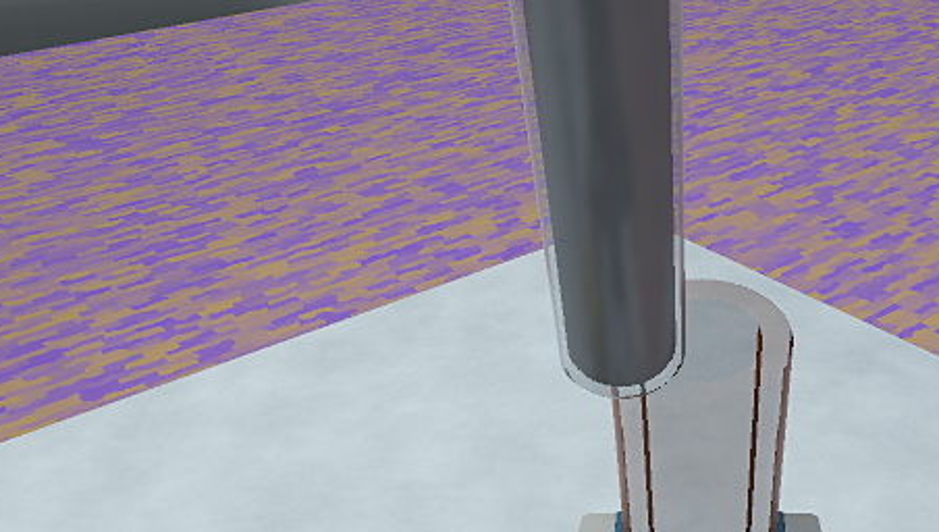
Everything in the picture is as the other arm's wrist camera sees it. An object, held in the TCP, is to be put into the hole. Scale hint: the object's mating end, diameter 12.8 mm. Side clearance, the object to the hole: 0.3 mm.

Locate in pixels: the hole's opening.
(700, 337)
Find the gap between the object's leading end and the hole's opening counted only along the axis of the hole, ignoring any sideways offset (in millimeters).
3 mm
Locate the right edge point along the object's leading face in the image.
(679, 355)
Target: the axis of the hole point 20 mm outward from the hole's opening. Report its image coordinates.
(700, 174)
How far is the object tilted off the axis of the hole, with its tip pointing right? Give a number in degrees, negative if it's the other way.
-0.1
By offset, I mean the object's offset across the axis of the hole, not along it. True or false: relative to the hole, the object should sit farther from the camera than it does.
True
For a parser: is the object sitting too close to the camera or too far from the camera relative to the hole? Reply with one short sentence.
It is too close to the camera.
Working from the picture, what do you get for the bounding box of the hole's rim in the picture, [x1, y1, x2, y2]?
[637, 298, 762, 380]
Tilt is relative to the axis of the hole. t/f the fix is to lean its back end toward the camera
false
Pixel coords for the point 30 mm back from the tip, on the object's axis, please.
(602, 86)
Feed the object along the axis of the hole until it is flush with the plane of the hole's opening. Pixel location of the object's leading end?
(624, 377)
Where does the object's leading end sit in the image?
(622, 357)
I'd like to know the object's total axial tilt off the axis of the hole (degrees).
2.3°
